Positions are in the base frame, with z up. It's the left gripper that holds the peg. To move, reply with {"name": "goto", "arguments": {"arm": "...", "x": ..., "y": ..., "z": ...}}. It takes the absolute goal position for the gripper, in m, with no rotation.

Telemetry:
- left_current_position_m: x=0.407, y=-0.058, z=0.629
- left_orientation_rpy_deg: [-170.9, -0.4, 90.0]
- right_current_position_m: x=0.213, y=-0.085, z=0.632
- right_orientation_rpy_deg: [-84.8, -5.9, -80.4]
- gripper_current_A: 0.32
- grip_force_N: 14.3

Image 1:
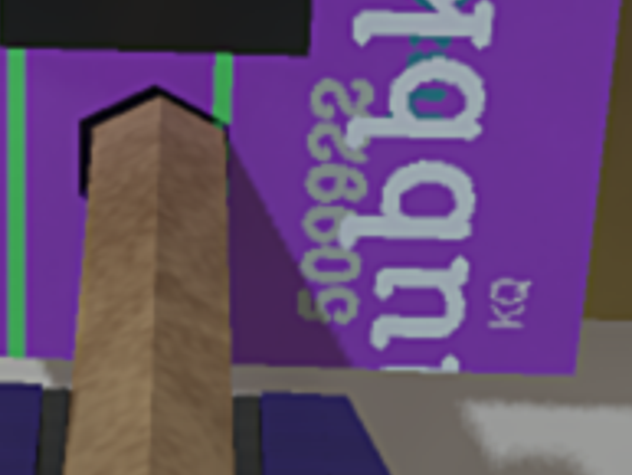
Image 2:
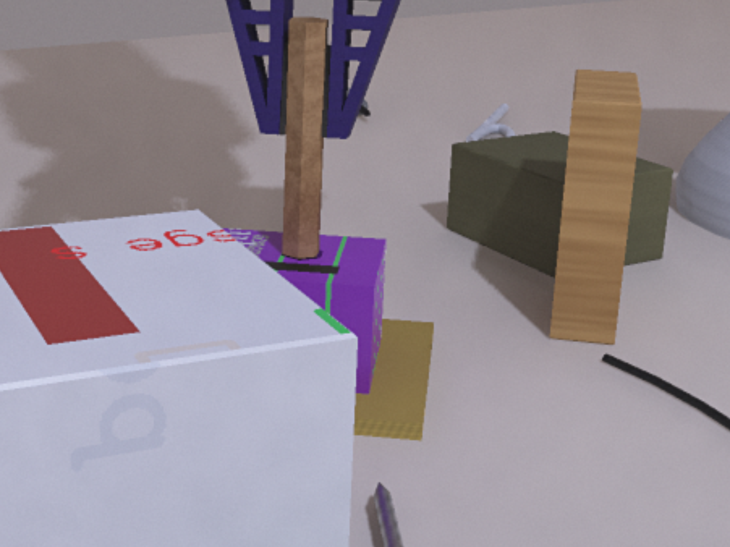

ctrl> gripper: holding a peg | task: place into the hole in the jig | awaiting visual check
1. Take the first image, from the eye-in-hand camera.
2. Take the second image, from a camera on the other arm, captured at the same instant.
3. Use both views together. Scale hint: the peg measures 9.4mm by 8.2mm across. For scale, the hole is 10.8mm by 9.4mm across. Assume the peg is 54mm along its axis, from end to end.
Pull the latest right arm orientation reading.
[-84.8, -5.9, -80.4]
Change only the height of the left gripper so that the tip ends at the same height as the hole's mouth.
{"name": "goto", "arguments": {"arm": "left", "x": 0.407, "y": -0.058, "z": 0.629}}
